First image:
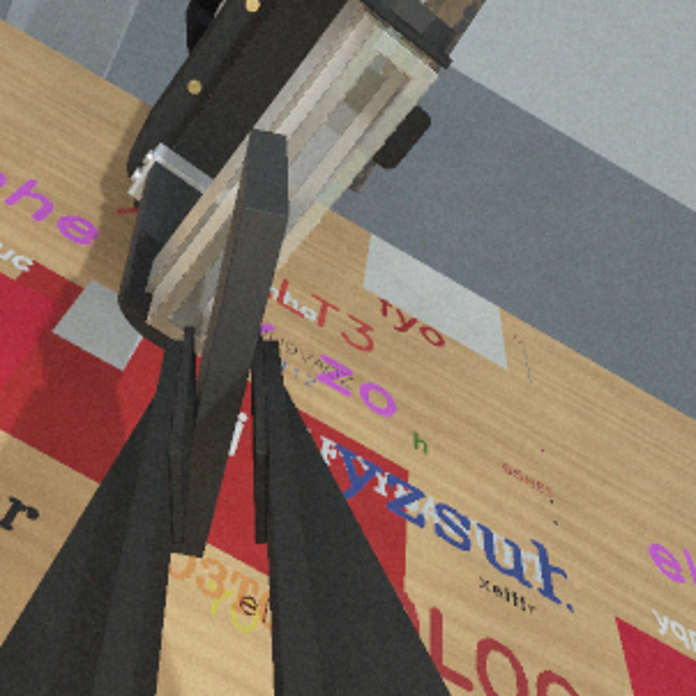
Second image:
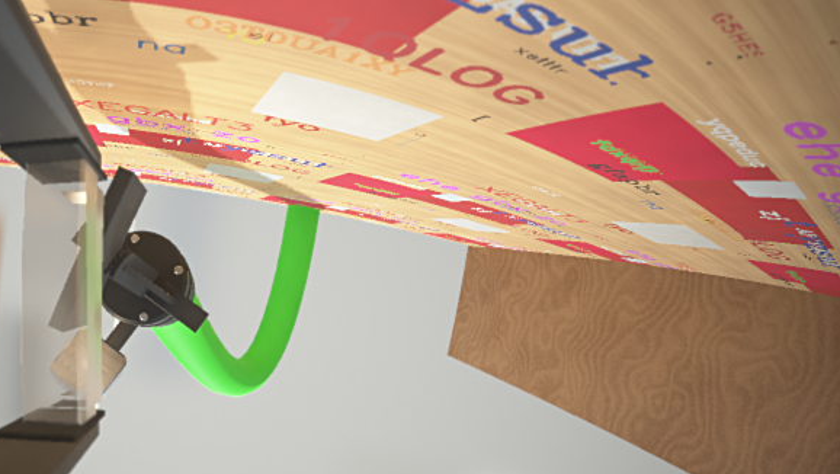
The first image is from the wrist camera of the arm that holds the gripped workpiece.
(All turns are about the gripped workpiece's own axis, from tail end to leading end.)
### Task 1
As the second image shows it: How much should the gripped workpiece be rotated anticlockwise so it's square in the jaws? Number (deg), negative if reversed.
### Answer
-12
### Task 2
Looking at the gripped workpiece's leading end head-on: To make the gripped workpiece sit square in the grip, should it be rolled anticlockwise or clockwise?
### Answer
Clockwise
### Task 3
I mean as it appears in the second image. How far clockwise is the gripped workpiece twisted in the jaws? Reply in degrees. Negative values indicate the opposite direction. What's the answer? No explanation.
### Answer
-12
